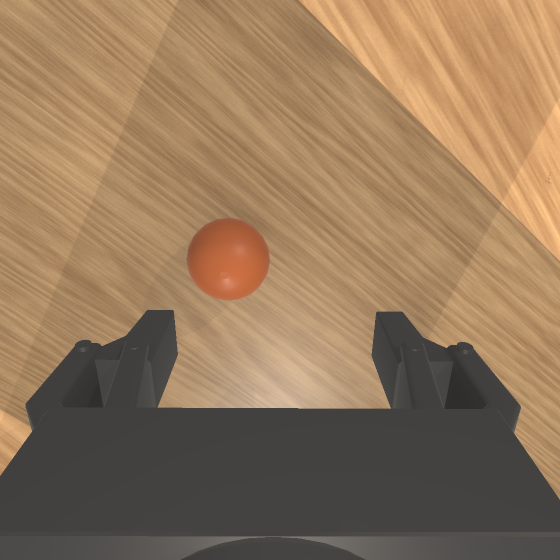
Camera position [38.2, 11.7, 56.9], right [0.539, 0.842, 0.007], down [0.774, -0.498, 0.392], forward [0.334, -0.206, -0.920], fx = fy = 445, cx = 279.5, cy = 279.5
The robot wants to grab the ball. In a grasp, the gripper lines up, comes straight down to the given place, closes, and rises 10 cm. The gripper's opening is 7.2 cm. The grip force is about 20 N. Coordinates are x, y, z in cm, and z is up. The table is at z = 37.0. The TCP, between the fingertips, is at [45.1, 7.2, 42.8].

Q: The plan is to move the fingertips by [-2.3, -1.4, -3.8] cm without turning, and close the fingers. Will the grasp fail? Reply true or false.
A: false

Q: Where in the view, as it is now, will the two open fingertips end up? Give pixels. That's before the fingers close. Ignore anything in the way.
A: [135, 264] and [302, 265]

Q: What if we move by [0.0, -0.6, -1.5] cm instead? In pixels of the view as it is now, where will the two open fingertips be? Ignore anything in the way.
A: [172, 321] and [353, 322]

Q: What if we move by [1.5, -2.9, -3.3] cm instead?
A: [161, 351] and [319, 352]

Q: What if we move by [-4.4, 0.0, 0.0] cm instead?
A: [94, 236] and [311, 238]

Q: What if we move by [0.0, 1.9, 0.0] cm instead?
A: [219, 307] and [422, 308]

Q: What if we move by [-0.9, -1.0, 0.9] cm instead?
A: [131, 340] and [341, 341]

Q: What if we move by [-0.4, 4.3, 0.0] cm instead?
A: [267, 264] and [478, 266]

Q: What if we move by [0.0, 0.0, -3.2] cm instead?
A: [191, 295] and [358, 297]
